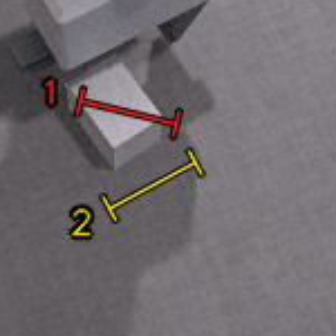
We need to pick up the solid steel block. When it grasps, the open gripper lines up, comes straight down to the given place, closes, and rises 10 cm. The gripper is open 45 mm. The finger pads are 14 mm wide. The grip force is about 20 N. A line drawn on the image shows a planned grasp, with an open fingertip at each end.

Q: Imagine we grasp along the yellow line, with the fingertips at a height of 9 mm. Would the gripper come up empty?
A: Yes.
